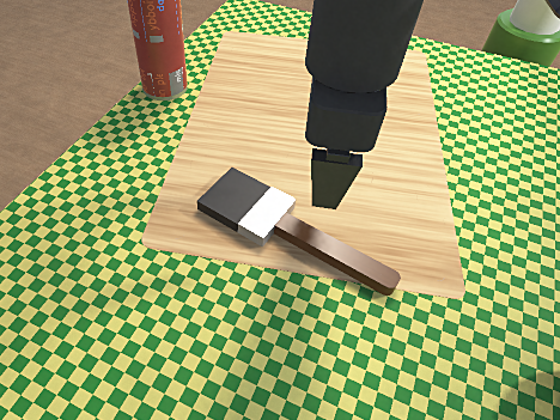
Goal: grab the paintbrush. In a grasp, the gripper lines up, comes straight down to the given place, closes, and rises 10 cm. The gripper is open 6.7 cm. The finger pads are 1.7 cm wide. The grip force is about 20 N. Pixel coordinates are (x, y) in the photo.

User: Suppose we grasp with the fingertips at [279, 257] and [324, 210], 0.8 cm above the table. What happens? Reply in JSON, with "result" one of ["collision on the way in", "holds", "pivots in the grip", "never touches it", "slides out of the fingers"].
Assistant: {"result": "holds"}
